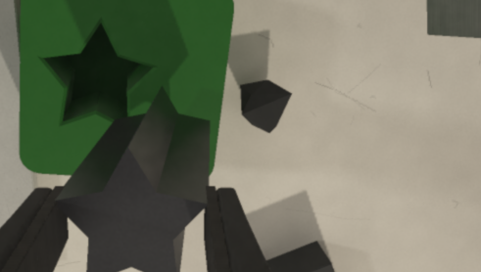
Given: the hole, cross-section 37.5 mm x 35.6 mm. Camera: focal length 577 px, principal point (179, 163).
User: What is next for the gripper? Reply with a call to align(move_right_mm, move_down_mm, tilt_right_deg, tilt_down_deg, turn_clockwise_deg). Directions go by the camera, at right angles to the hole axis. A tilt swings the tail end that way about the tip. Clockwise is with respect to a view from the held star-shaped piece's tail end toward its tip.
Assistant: align(-21.5, -16.0, 8, 3, 6)
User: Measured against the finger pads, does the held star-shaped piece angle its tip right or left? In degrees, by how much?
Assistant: 3° right
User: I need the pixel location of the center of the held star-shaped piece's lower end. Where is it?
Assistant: (162, 135)
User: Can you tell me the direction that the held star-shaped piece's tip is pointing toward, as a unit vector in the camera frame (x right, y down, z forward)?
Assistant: [0.05, -0.28, 0.96]
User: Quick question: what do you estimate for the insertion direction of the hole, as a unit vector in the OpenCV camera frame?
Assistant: [-0.08, -0.33, 0.94]
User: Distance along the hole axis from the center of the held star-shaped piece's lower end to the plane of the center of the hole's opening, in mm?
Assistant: Can't tell exactly from nearly end-on: roughly 2 to 23 mm. A side view would settle it.
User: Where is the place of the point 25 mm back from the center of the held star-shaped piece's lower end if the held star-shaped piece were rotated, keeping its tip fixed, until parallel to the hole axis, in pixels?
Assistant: (166, 159)
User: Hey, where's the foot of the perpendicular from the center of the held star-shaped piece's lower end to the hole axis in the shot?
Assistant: (95, 89)
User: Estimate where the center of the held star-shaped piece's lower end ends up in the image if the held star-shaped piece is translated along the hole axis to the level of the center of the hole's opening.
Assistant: (160, 124)
